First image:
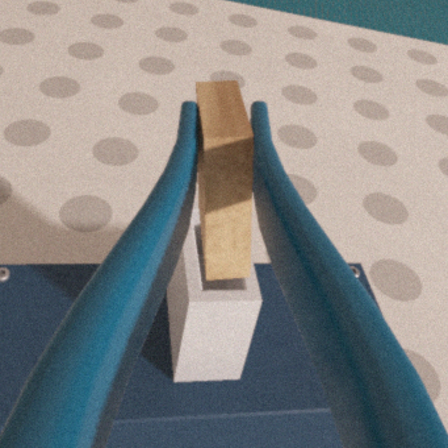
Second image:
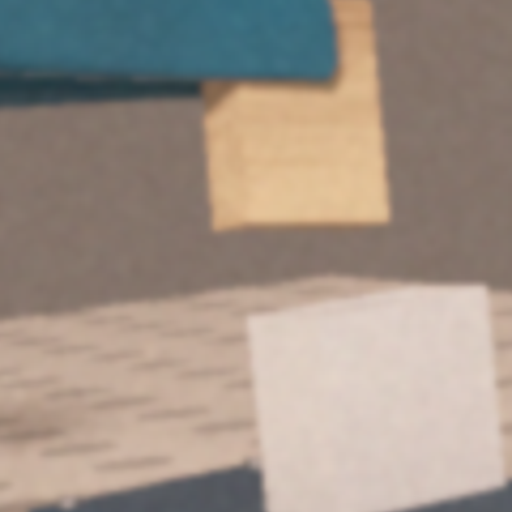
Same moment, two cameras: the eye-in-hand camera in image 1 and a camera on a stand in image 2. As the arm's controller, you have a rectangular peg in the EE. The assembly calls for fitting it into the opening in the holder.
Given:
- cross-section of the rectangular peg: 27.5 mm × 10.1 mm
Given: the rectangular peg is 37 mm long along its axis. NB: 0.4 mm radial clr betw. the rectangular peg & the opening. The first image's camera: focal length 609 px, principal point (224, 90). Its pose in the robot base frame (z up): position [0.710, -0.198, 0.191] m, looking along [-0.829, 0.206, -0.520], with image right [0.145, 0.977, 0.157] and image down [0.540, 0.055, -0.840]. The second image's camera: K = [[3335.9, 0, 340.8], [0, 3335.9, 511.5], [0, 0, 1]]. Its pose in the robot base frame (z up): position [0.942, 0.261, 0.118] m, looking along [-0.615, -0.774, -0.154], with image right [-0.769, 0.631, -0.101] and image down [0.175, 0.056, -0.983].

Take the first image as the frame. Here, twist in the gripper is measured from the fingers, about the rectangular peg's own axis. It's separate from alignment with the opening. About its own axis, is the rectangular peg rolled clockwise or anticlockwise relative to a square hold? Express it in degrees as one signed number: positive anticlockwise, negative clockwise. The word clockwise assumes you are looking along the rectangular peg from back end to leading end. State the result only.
6
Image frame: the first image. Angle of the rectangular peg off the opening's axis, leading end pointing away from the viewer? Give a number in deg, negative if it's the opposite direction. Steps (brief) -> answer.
If it were straight, the rectangular peg would be seen about 45° from end-on
It's seen about 51° from end-on
Its back end leans 51 - 45 = 6° away from the viewer, so its leading end points toward the viewer
=> -6
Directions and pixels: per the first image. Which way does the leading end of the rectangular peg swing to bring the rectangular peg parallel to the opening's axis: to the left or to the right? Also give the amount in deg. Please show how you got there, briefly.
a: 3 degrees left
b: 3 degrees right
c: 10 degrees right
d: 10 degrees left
Leading end at (222, 239)
30 mm back along its center line: (222, 133)
If it were straight, that would be at (243, 143)
The difference has a component of 22.9 px to the left
At about 4.45 px/mm, that's 22.9 / 4.45 = 5.1 mm
Its back end leans asin(5.1 / 30) = 10° that way, so its leading end points to the right
=> d
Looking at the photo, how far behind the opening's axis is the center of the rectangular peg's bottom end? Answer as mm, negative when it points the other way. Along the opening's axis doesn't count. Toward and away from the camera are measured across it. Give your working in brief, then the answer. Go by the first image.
The first image: leading end at (222, 239), opening at (216, 246)
The second image: leading end at (302, 226), opening at (367, 301)
Let g be the gap along the axis, d the offset away from the first image's camera, and s the offset to the right in the first image
s ≈ 1.1 mm
In the first image it looks 2.0 mm out along the axis: 0.7 g + 0.71 d = 2.0
In the second image it looks 13.1 mm out along the axis: 1.0 g + 0.03 d - 0.09 s = 13.1
Solving: g = 13.5 mm, d = -10.5 mm
=> -10.5
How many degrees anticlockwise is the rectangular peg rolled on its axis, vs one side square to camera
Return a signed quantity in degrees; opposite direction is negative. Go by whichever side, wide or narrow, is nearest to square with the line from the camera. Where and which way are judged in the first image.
6
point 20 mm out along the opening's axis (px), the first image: (228, 191)
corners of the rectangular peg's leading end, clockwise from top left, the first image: (198, 207), (236, 205), (250, 277), (206, 280)
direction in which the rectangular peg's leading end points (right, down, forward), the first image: [0.00, 0.90, 0.43]
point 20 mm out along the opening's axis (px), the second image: (355, 180)
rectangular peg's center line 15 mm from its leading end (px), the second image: (294, 135)
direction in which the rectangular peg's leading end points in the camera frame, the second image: [0.08, 1.00, -0.04]
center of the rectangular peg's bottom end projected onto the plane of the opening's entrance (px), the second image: (310, 309)
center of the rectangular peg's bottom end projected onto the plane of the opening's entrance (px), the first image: (214, 277)
